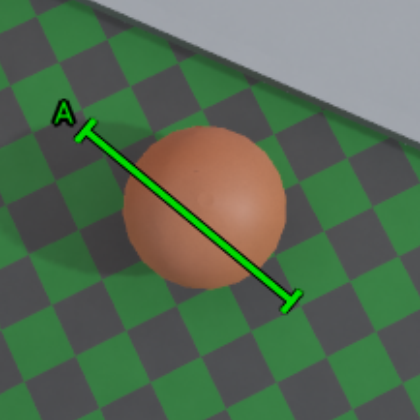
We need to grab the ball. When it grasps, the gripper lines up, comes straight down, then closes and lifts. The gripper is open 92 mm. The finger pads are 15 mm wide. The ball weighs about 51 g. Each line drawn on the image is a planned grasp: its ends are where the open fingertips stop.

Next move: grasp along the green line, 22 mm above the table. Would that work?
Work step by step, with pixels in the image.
Open fingertips: (85, 130) and (291, 301)
Way in: clear.
The fingers overlap it by 33 mm from their tips.
Width at the pads: 54 mm
Once gripped, the pads press on it head-on.
Weight: about 51 g
Center of mass: (204, 206), 6 mm horizontally from the middle of where it's gripped
The pads can hold that.
Answer: Yes.
